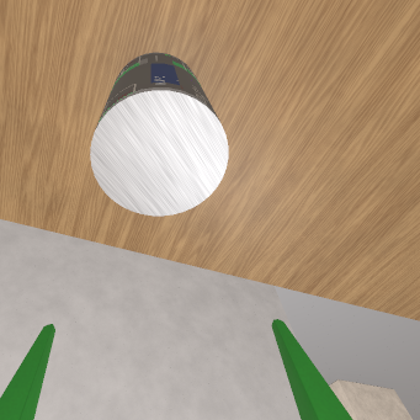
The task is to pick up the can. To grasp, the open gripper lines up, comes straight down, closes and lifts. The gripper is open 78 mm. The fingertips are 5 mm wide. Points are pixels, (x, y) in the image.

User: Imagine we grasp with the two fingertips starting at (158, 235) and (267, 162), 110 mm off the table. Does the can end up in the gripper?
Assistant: No.
